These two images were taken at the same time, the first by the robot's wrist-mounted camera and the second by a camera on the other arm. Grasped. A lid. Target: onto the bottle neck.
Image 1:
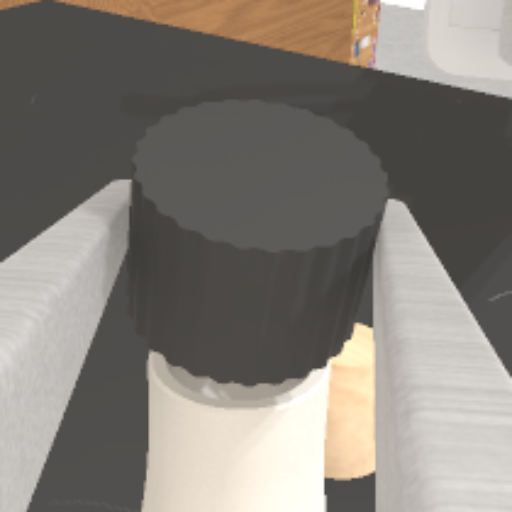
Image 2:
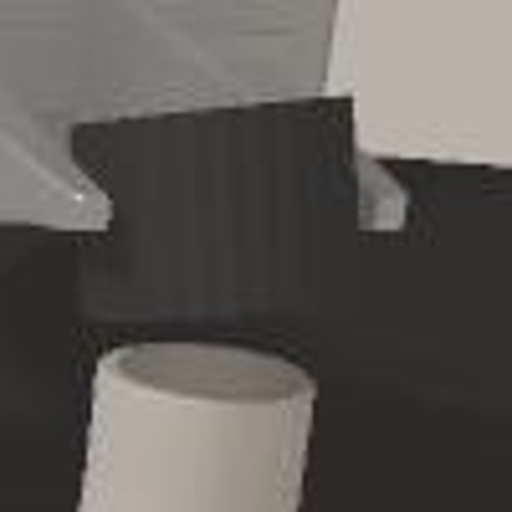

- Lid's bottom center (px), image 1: (243, 298)
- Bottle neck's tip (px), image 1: (240, 355)
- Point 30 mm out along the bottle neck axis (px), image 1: (247, 177)
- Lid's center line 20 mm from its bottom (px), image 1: (259, 194)
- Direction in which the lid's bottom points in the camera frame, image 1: [-0.17, 0.79, 0.60]
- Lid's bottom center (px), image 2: (219, 305)
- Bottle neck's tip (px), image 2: (205, 371)
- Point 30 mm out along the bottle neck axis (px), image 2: (234, 141)
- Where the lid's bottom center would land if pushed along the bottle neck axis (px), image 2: (210, 375)
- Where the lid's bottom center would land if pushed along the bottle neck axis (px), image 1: (241, 349)
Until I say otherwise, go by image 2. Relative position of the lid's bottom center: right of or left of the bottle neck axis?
Right
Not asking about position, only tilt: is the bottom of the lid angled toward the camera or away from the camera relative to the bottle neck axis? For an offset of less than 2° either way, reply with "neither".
Toward
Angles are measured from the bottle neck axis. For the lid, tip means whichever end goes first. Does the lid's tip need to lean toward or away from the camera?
It needs to lean away from the camera.
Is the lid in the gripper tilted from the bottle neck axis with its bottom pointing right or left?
Right
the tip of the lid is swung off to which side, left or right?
right
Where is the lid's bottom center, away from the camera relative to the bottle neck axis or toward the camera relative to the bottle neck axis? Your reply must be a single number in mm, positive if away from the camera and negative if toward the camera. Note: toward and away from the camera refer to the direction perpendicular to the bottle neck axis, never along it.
-1.5
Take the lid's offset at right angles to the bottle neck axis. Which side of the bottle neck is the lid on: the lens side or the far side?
the lens side
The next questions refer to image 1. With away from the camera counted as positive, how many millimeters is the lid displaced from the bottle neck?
1.7 mm
